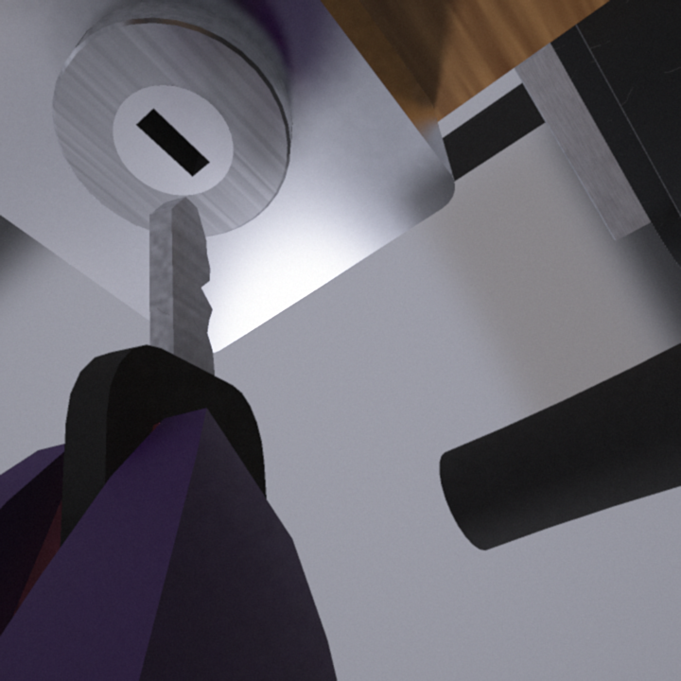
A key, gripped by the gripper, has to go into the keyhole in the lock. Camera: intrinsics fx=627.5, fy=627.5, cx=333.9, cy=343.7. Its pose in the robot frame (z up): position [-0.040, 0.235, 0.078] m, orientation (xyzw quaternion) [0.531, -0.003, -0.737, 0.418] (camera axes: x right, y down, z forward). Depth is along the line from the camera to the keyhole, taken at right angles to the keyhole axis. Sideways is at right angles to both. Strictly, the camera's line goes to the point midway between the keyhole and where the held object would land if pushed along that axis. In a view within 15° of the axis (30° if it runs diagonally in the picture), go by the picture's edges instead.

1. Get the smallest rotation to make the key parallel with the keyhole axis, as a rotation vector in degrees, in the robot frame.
[2, 12, 23]
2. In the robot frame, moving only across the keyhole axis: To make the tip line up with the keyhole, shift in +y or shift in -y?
+y
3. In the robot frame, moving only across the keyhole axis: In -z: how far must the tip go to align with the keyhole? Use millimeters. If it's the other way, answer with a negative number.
-2.0
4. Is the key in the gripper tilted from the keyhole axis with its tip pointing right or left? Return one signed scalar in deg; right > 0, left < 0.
-15
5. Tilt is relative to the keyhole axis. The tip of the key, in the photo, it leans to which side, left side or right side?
left
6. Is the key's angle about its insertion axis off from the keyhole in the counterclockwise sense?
No.
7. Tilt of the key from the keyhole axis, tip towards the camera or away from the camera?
towards
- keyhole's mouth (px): [173, 143]
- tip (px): [181, 205]
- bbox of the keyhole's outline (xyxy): [135, 107, 210, 176]
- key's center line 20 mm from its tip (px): [185, 388]
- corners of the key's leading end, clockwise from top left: [164, 202], [185, 196], [197, 208], [176, 213]
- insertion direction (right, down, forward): [-0.02, -0.71, 0.70]
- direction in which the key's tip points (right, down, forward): [-0.10, -0.94, 0.33]
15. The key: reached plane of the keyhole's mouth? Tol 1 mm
no
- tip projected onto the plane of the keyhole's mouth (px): [197, 146]
